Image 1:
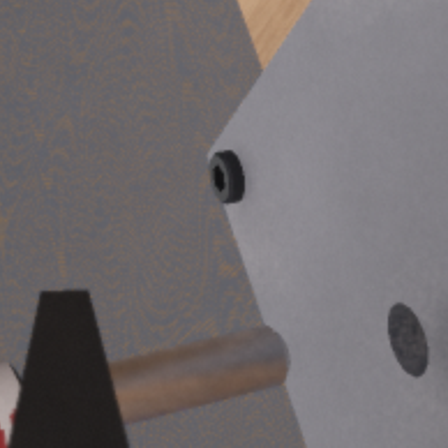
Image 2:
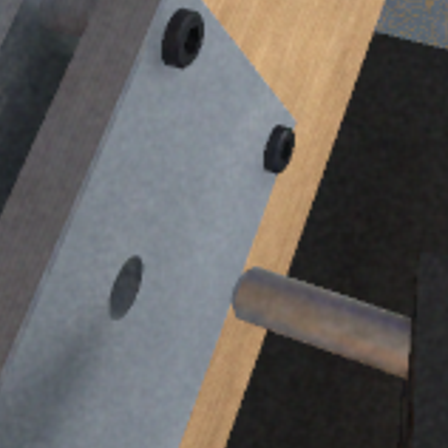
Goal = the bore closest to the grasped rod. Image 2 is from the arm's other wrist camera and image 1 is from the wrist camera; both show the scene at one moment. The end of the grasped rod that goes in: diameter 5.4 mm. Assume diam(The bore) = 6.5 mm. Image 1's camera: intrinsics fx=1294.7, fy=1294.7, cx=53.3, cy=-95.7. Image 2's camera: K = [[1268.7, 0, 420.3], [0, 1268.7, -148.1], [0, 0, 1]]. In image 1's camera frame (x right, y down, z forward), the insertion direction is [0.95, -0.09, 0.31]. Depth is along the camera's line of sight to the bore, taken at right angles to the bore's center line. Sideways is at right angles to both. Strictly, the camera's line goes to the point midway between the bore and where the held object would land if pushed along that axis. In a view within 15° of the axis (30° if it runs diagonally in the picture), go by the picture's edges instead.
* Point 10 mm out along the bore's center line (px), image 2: [213, 316]
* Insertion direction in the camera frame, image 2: [-0.94, -0.19, 0.28]
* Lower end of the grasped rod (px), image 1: [280, 353]
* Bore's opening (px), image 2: [126, 287]
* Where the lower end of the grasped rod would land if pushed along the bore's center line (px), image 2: [145, 260]
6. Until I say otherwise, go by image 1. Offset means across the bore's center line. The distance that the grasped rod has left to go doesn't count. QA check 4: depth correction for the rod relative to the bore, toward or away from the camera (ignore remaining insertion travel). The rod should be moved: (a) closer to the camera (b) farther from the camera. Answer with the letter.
a
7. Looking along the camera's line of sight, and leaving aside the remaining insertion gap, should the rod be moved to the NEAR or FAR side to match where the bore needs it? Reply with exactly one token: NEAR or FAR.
NEAR
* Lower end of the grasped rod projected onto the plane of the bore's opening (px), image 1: [384, 330]
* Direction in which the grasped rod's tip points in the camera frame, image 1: [0.93, -0.10, 0.34]
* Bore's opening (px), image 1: [407, 339]
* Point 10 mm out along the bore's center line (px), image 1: [310, 361]
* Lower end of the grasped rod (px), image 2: [239, 289]
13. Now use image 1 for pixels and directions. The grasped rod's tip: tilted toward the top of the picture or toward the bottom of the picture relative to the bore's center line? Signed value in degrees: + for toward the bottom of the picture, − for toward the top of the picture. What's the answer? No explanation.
-1
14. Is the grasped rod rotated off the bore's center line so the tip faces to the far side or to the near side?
Far side
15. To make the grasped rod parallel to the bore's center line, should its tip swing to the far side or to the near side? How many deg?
2° to the near side
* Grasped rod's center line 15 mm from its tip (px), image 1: [130, 389]
